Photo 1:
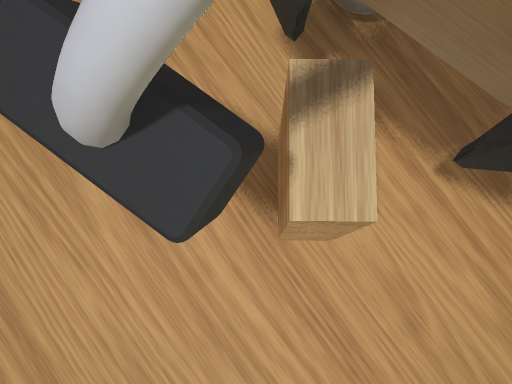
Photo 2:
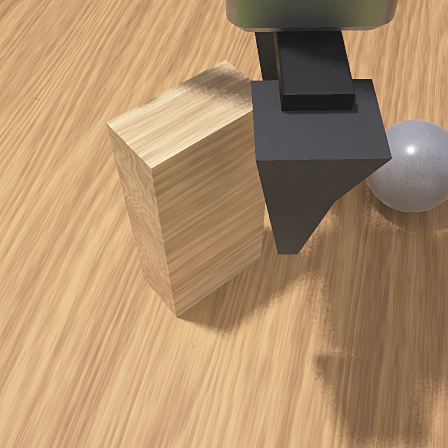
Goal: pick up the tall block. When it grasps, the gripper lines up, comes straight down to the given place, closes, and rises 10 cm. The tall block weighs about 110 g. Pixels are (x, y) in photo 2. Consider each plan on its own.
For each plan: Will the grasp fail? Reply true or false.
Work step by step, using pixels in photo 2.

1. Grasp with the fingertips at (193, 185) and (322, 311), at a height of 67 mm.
Way in: a finger hits the tall block at (192, 105).
Answer: true

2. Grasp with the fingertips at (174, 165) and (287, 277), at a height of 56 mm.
Way in: clear.
The fingers overlap it by 55 mm from their tips.
Width at the pads: 35 mm
Once gripped, the pads press on it head-on.
Weight: about 110 g
Center of mass: (198, 203), 5 mm horizontally from the middle of where it's gripped
The pads can hold that.
Answer: false

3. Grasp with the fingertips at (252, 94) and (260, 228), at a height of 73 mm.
Way in: clear.
The fingers overlap it by 38 mm from their tips.
They meet a corner or a slope.
That's too steep for friction to hold.
Answer: true

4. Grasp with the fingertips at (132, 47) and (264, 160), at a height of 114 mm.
Way in: clear.
Between the pads: nothing. They close 3 mm short of it.
Answer: true

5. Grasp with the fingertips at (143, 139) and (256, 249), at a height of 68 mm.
Way in: clear.
The fingers overlap it by 44 mm from their tips.
Width at the pads: 28 mm
Once gripped, the pads press on it head-on.
Weight: about 110 g
Center of mass: (198, 203), 2 mm horizontally from the middle of where it's gripped
The pads can hold that.
Answer: false

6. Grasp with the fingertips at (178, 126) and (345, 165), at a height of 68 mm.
Way in: clear.
The fingers overlap it by 43 mm from their tips.
They only catch its edge, so the first finger pushes it aside.
Answer: true
